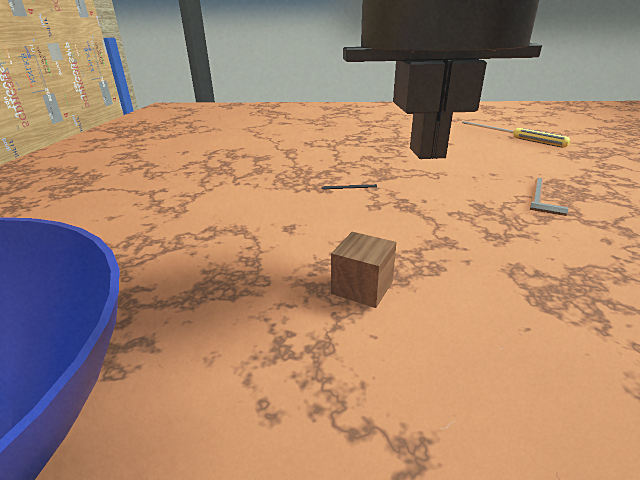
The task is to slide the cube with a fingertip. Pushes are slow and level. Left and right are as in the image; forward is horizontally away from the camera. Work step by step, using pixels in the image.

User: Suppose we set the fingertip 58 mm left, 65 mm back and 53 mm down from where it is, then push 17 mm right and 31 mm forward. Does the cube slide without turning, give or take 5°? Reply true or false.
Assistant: Center of mass: [363, 268]
Path: [329, 298] to [357, 263]
The line of the push goes through the center of mass.
That leaves almost no lever to turn it.
Answer: true
